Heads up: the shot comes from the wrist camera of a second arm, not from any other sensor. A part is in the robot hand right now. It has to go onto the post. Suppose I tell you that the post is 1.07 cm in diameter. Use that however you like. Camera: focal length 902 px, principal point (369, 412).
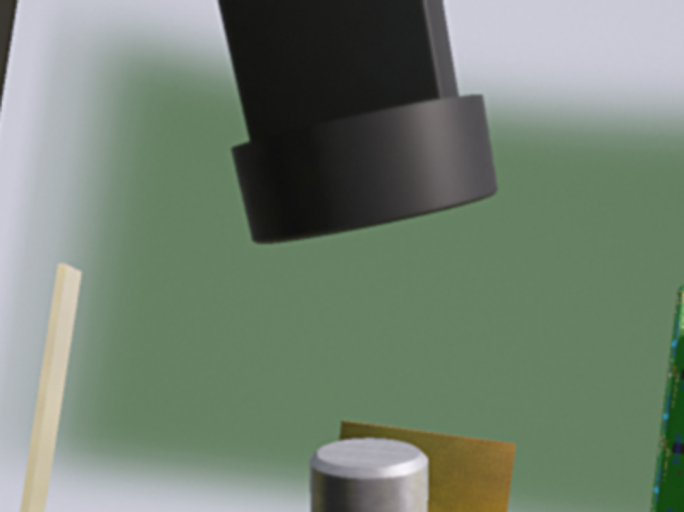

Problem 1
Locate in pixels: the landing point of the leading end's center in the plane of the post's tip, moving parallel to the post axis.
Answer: (375, 446)
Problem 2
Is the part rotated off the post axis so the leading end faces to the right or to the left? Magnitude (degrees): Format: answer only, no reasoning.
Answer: Right, 11 degrees
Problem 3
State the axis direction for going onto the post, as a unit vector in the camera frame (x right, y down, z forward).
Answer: [0.00, 0.97, 0.24]
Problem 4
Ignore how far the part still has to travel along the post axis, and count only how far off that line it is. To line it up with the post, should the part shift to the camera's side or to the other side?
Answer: the camera's side
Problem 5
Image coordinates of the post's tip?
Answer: (368, 452)
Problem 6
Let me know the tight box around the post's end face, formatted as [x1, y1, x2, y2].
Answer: [317, 438, 419, 467]
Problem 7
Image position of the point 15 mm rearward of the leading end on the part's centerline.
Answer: (338, 35)
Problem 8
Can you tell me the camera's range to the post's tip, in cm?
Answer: 8.1 cm
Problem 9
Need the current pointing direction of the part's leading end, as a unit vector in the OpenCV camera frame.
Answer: [0.20, 0.94, 0.26]
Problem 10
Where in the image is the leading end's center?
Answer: (374, 217)
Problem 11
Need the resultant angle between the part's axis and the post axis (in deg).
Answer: 11 degrees
